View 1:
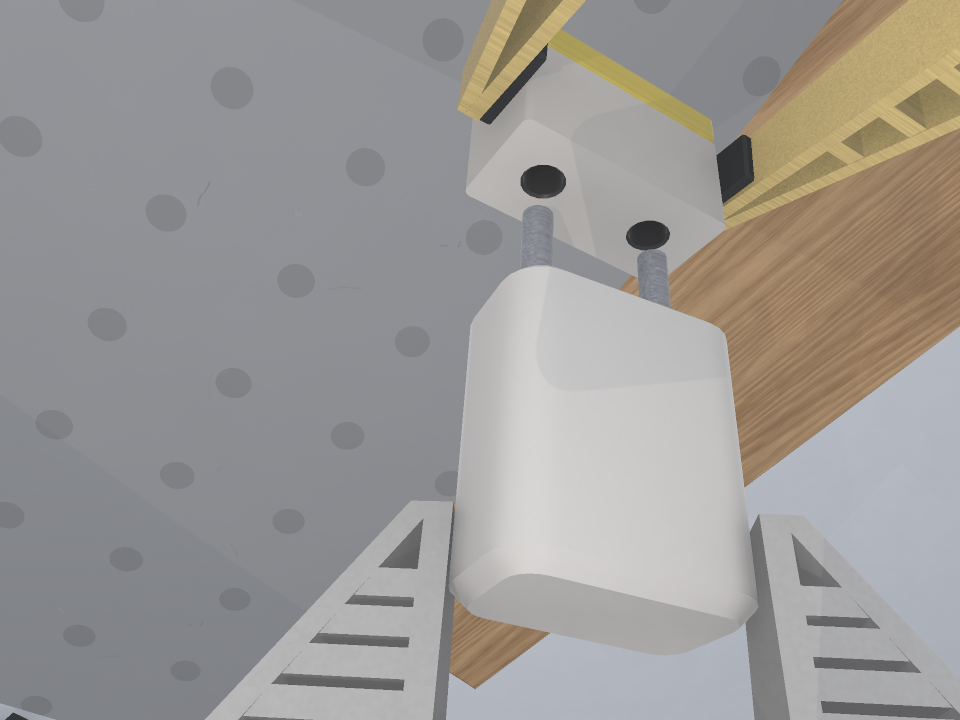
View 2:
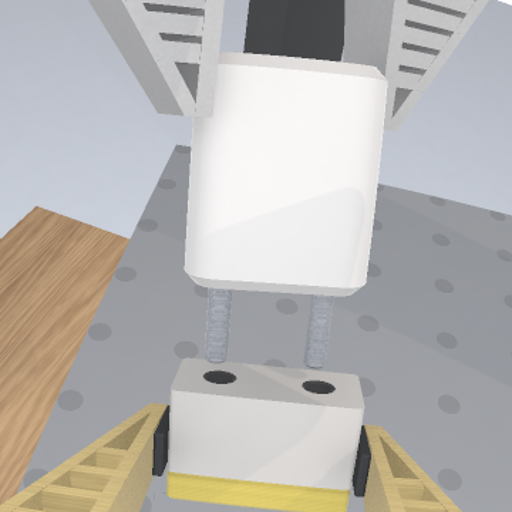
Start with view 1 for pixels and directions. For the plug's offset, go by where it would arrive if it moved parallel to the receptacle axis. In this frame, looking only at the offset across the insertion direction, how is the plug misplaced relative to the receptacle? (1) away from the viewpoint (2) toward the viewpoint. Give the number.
1
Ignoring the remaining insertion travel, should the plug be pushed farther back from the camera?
No.
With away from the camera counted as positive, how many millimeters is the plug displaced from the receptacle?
2.0 mm
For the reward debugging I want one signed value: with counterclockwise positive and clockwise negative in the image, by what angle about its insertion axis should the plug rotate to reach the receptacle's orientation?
-7°
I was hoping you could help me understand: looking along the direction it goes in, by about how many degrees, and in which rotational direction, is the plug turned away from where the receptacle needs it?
7° counterclockwise
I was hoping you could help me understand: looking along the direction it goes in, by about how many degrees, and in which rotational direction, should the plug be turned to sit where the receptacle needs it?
7° clockwise
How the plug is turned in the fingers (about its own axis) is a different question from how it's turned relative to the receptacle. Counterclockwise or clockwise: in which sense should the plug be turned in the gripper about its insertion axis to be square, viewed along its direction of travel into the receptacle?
Counterclockwise
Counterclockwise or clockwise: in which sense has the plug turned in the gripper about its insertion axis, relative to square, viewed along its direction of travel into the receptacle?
Clockwise
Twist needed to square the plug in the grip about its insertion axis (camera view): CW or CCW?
CCW
